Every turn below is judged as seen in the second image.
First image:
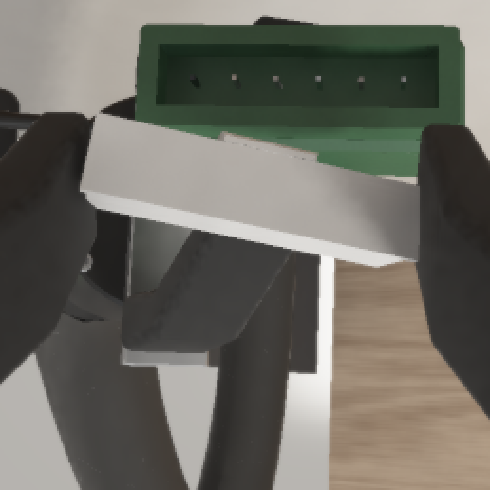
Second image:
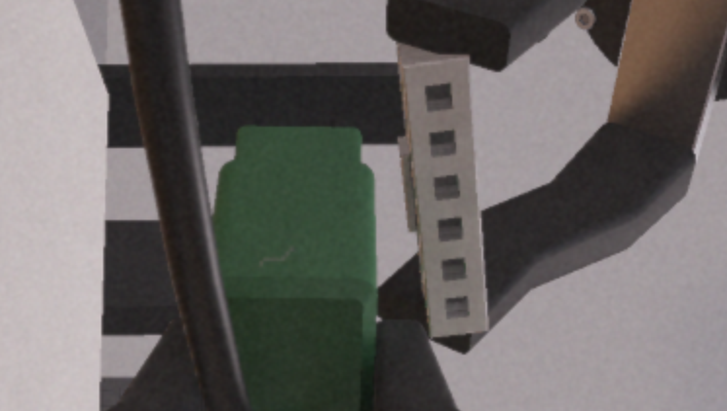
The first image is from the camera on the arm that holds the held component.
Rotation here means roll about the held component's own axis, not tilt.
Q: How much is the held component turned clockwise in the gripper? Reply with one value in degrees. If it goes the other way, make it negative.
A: -9
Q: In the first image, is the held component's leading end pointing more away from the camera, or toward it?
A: away
